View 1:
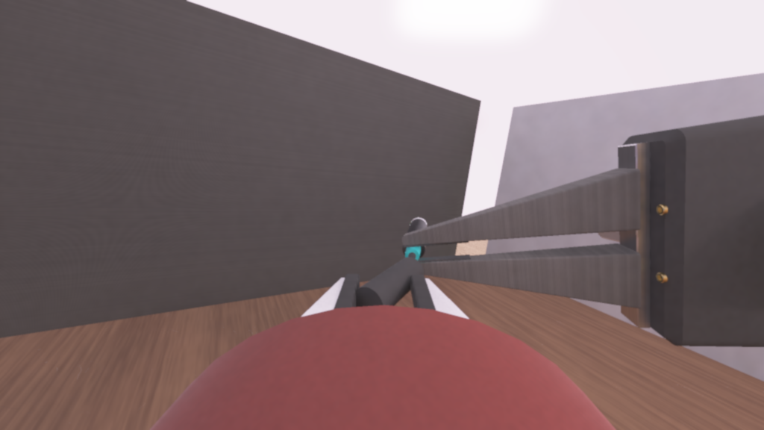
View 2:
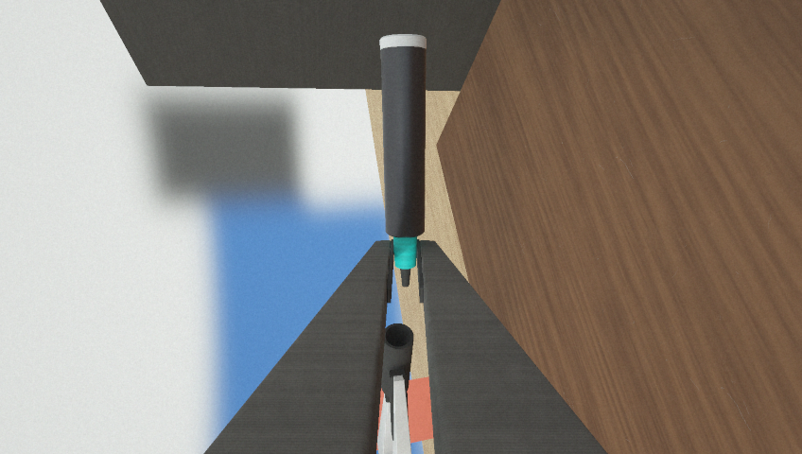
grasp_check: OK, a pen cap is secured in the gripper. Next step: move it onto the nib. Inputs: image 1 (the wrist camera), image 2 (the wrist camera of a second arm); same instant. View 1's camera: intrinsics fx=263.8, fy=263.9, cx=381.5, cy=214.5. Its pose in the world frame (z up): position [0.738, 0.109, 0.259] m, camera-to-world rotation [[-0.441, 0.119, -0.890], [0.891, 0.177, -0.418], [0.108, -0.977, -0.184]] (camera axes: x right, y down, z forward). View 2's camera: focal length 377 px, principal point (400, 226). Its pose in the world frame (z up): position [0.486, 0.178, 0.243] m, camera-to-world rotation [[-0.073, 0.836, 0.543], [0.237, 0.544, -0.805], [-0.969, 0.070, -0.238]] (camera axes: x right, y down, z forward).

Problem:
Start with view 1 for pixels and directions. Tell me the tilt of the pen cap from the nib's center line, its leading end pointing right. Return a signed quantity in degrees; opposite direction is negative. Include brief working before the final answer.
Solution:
Leading end at (411, 270)
30 mm back along its center line: (380, 294)
If it were straight, that would be at (405, 299)
The difference has a component of 25.4 px left
At about 2.48 px/mm, that's 25.4 / 2.48 = 10.2 mm
Its rear end leans asin(10.2 / 30) = 20° that way, so its leading end points right
=> 20
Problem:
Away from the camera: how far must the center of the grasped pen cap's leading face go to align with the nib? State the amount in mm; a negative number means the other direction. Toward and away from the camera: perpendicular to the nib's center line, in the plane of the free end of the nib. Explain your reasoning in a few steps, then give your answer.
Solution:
View 1: leading end at (411, 270), nib at (411, 261)
View 2: leading end at (398, 335), nib at (405, 285)
Let g be the gap along the axis, d the offset away from view 1's camera, and s the offset to the right in view 1
s ≈ 1.0 mm
In view 1 it looks 4.4 mm out along the axis: 0.35 g + 0.94 d - 0.01 s = 4.4
In view 2 it looks 21.7 mm out along the axis: 0.89 g - 0.14 d + 0.43 s = 21.7
Solving: g = 23.3 mm, d = -4.0 mm
=> 4.0
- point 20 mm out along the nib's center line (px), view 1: (408, 274)
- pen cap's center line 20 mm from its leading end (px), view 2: (396, 361)
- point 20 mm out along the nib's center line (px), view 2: (406, 326)
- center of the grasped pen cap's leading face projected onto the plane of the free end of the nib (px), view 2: (397, 288)
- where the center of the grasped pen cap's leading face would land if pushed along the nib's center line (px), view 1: (413, 255)
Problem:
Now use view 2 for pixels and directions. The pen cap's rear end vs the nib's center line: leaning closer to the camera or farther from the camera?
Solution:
farther
